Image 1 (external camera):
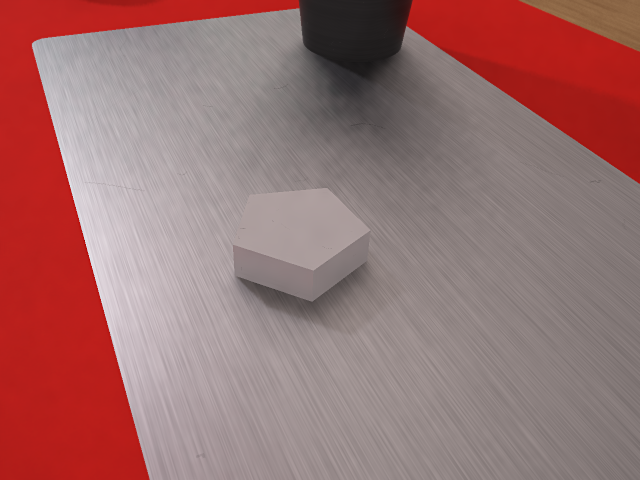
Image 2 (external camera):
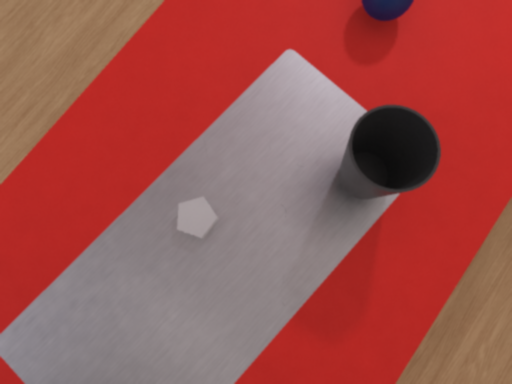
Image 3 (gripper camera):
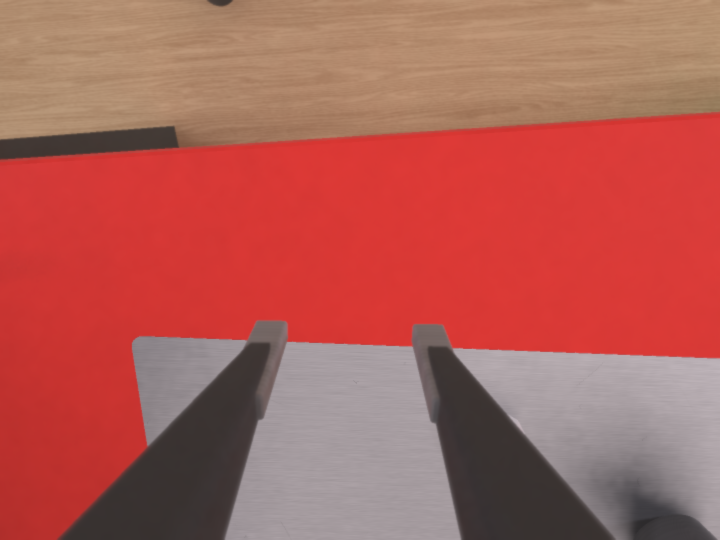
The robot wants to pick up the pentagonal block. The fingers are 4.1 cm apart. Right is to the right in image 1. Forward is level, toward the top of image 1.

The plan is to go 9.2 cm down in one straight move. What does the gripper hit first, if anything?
Nothing
